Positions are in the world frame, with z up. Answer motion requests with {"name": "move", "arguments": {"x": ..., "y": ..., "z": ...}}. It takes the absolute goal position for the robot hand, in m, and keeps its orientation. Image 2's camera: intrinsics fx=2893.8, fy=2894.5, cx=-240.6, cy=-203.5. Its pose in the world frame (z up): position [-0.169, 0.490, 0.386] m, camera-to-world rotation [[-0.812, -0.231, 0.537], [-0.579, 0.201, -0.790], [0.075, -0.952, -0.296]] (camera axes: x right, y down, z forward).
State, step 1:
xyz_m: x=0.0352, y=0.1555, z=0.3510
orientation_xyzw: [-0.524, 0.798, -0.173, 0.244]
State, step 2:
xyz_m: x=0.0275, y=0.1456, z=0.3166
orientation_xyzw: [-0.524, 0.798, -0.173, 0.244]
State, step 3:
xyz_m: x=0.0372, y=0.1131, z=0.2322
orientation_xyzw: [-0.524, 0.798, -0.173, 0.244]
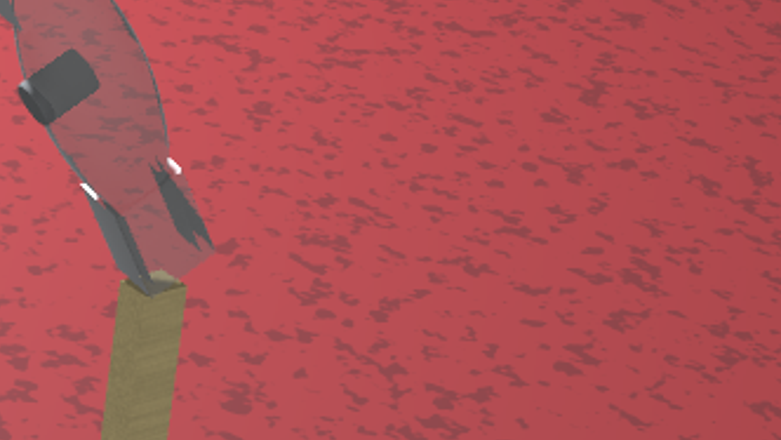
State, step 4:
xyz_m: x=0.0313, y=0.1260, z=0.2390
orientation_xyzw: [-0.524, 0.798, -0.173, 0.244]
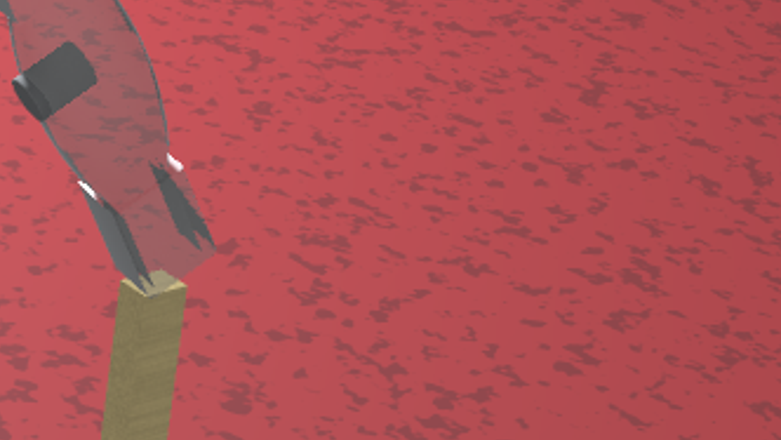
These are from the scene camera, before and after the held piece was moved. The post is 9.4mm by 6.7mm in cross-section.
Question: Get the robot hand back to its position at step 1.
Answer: {"name": "move", "arguments": {"x": 0.0352, "y": 0.1555, "z": 0.3510}}
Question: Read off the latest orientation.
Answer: [-0.524, 0.798, -0.173, 0.244]
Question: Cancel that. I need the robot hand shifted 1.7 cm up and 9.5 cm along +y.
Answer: {"name": "move", "arguments": {"x": 0.0313, "y": 0.2210, "z": 0.2560}}
